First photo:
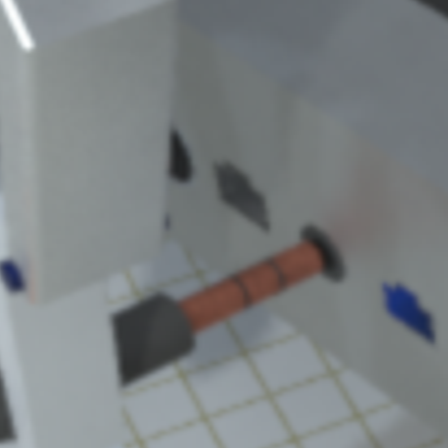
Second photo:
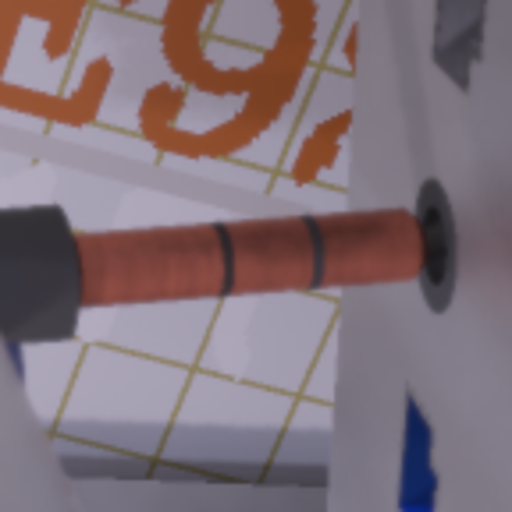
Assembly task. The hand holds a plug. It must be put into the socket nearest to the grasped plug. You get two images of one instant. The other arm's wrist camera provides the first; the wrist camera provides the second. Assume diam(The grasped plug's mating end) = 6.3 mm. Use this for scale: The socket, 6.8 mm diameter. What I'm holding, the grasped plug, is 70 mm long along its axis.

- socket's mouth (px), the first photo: (323, 253)
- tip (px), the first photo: (314, 255)
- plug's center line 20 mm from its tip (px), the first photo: (222, 300)
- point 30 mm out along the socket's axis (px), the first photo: (188, 341)
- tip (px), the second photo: (416, 243)
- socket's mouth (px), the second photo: (434, 245)
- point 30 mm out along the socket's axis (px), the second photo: (73, 261)
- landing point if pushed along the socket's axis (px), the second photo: (436, 242)
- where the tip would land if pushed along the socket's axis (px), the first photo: (321, 251)

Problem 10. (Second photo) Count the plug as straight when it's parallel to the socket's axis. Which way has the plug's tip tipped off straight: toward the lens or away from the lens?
Away from the lens, by 7°.

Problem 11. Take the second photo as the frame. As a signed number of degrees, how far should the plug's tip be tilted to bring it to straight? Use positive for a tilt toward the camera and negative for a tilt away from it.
+7°

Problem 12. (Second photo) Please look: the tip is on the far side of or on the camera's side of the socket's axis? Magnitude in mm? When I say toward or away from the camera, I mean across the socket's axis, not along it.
1 mm to the camera's side

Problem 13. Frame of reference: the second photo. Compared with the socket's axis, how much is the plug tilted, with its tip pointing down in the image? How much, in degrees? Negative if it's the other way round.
-2

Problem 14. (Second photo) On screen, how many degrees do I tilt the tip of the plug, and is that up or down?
2°, down

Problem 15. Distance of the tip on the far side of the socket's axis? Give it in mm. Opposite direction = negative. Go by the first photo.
0
